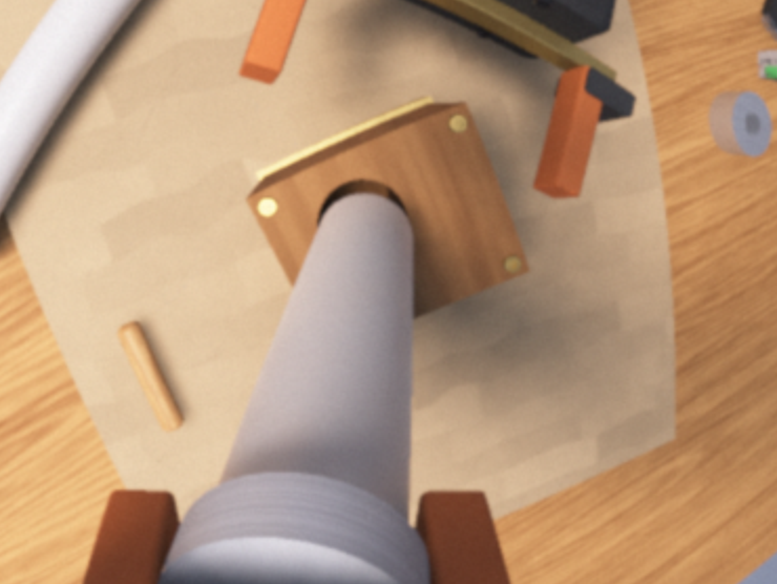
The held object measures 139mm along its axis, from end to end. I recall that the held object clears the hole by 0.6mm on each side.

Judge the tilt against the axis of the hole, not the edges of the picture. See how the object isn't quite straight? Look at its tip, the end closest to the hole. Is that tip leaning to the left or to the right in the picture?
Right

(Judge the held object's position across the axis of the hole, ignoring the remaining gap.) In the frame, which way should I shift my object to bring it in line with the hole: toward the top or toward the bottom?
top

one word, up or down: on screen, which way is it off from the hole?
down

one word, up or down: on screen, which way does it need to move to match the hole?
up

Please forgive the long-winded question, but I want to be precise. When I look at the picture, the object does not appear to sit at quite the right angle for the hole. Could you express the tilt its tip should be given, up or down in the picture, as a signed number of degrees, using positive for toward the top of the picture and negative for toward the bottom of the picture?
-8°

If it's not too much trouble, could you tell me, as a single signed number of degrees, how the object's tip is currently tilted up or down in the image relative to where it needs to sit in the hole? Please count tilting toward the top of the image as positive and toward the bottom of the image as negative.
+8°

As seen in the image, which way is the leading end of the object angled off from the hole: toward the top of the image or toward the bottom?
top
